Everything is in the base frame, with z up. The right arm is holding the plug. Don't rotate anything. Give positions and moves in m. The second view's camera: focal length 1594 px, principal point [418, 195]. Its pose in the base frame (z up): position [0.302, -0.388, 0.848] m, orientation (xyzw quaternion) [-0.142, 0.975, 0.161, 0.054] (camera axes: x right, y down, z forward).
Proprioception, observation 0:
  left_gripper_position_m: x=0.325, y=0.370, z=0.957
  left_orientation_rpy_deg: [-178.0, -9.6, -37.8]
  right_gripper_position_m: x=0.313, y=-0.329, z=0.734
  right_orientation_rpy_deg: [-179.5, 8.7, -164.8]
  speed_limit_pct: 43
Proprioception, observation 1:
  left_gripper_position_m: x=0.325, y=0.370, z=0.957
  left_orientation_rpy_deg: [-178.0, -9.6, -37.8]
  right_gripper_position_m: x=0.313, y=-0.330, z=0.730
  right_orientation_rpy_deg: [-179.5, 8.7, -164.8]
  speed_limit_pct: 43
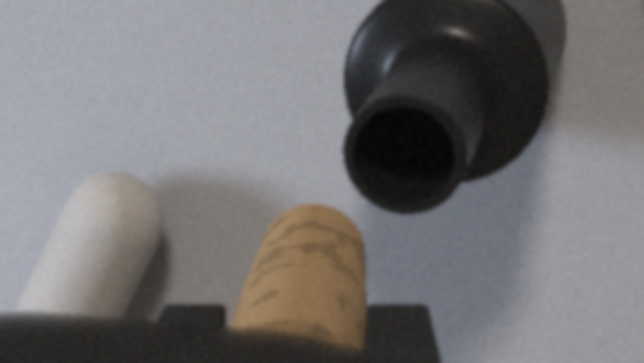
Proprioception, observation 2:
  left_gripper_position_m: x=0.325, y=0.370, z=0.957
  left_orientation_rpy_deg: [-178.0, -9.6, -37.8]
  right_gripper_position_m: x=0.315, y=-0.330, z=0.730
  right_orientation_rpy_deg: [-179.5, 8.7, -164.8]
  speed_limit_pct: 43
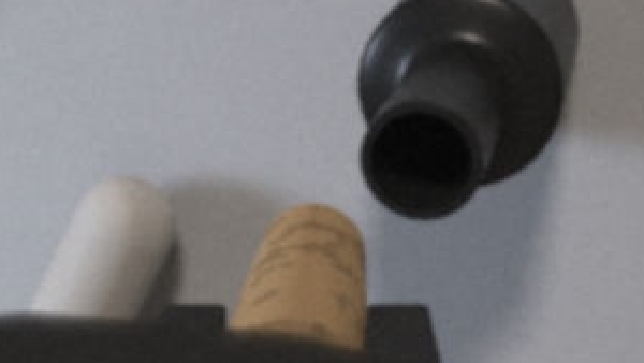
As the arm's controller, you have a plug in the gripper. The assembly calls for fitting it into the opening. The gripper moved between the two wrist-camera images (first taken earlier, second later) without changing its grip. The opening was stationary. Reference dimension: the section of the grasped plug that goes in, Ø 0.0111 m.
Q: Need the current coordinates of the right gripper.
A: x=0.315, y=-0.330, z=0.730
